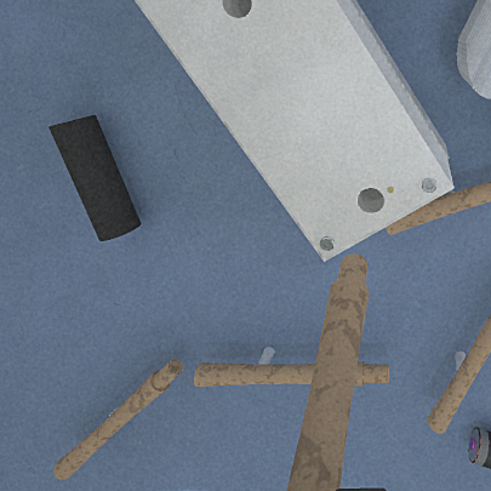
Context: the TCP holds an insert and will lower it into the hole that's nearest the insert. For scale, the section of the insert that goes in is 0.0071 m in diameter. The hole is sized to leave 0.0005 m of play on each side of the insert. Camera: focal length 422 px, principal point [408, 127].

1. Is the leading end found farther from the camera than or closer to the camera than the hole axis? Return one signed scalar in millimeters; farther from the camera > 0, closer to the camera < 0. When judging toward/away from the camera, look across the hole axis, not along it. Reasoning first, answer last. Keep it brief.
Leading end at [354, 264], hole at [370, 200]
Gap along the axis ≈ 18.4 mm
Pushed straight in, it lands at [363, 231]
Its miss has a component of 31.9 px farther from the camera
Scale that way ≈ 3.05 px/mm
Offset = 31.9 / 3.05 = 10.5 mm
Final answer: 10.5
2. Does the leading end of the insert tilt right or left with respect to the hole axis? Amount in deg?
left, 3°
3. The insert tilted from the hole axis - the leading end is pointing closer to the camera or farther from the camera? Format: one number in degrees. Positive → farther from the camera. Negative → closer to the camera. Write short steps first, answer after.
If it were straight, the insert would be seen about 32° from end-on
It's seen about 37° from end-on
Its tail end leans 37 - 32 = 5° farther from the camera, so its leading end points closer to the camera
Final answer: -5
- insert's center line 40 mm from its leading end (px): [328, 409]
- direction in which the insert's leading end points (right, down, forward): [-0.01, -0.32, 0.95]
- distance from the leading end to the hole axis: 10.4 mm
